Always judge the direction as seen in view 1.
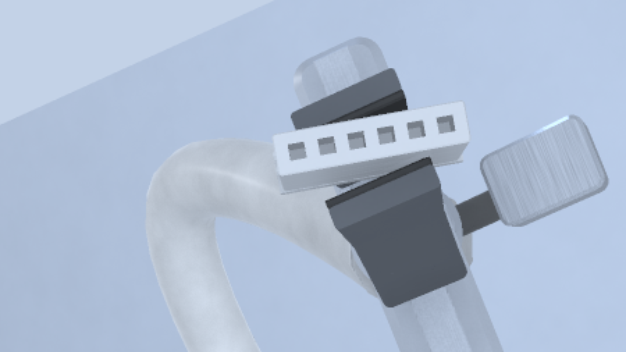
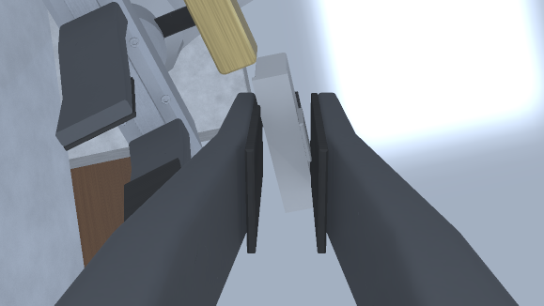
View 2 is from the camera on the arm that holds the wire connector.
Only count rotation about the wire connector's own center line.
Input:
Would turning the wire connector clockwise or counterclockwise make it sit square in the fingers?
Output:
counterclockwise
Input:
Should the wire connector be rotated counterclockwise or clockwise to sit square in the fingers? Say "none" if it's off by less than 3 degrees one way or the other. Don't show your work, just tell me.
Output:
counterclockwise
